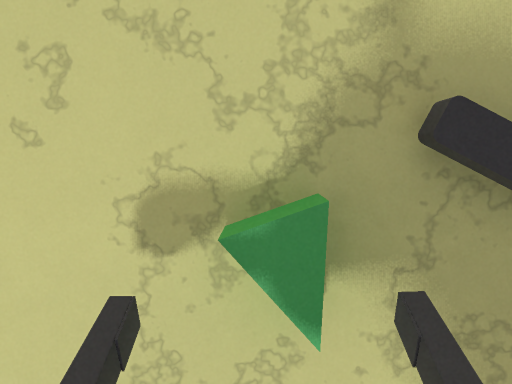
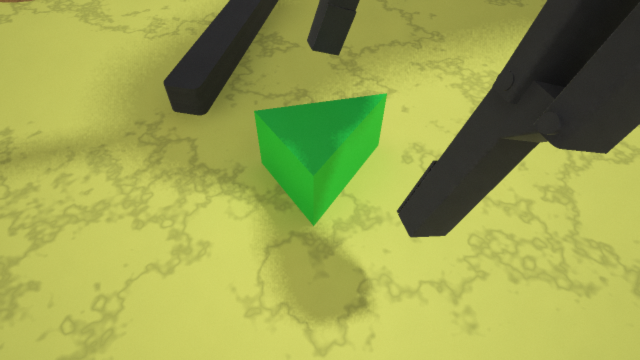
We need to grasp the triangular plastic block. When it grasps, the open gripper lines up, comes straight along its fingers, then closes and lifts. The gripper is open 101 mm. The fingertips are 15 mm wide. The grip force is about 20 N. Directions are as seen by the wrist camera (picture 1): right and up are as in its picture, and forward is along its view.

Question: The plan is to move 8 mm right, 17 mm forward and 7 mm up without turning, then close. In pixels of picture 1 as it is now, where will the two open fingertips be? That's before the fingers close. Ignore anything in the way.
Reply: [168, 282] and [402, 278]

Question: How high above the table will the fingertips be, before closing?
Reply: 25 mm

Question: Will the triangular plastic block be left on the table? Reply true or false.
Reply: false

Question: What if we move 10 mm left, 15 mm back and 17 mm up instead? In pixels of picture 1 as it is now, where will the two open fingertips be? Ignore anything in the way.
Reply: [99, 276] and [382, 271]

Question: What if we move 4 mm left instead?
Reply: [129, 310] and [386, 306]
